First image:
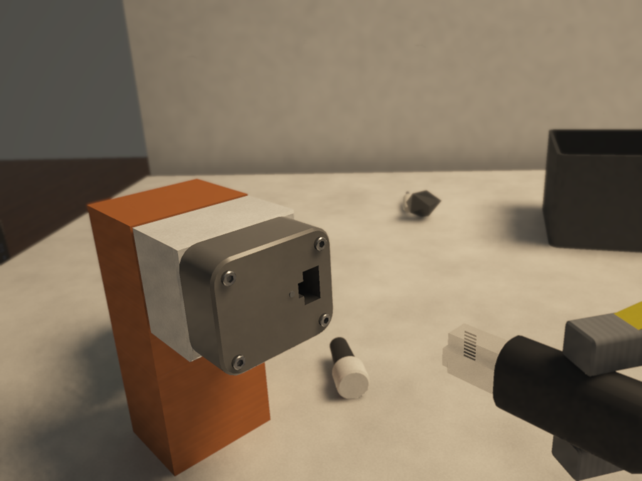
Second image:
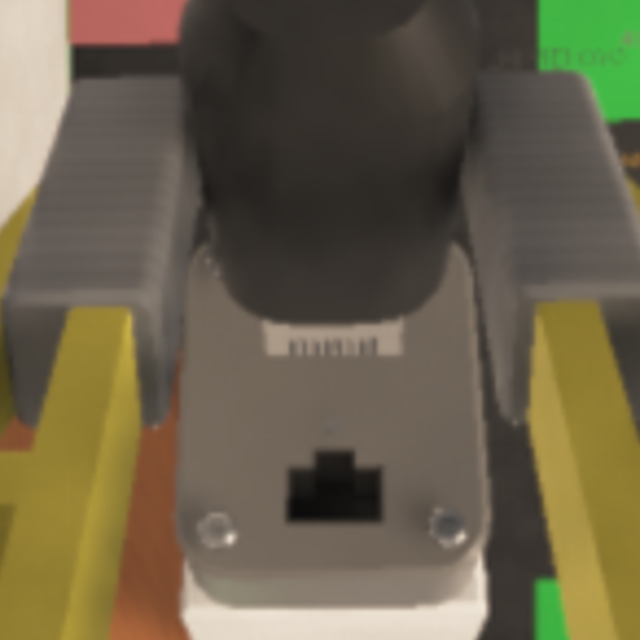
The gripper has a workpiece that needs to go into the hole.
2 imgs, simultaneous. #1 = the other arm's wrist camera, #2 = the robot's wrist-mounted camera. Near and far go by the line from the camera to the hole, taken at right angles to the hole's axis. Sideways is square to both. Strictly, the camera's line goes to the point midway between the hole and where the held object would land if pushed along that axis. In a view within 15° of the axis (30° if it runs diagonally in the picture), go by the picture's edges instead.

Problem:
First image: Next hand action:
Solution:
It's lined up and straight, so guide it straight in.
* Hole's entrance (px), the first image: (311, 285)
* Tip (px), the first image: (454, 347)
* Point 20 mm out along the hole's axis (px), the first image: (355, 304)
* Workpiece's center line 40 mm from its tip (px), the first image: (617, 418)
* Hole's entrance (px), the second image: (334, 494)
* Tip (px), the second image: (333, 320)
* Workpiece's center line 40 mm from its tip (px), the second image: (329, 81)
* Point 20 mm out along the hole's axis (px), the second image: (333, 444)
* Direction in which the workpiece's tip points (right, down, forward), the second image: [0.02, 0.54, 0.84]
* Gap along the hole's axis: 55.7 mm
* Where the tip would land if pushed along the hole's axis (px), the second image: (335, 494)
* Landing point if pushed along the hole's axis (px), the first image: (311, 284)
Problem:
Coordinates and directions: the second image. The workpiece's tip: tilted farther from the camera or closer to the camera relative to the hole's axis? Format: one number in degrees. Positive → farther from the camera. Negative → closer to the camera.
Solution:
0
